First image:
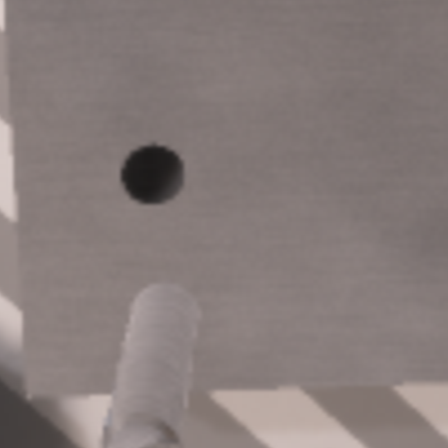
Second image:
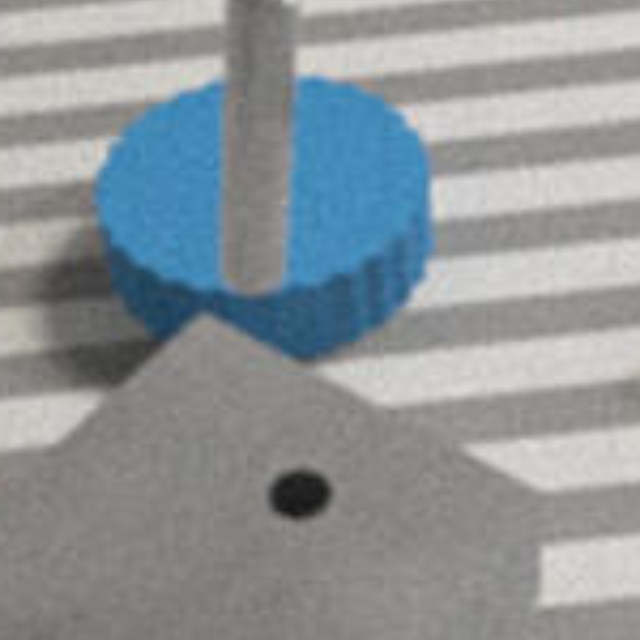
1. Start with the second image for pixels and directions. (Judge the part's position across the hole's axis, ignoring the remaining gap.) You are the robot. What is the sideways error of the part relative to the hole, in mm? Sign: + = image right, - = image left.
-2.4 mm
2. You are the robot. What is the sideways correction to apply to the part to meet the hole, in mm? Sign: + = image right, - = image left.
+2.4 mm
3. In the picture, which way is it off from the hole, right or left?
left
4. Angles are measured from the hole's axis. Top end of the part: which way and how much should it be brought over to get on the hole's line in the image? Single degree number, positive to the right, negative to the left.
-8°
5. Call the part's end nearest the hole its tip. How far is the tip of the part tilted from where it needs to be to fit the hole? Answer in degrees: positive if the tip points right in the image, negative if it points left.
-8°
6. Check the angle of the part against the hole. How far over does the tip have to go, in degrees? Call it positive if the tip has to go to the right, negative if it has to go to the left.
+8°
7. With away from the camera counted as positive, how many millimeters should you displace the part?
-2.5 mm
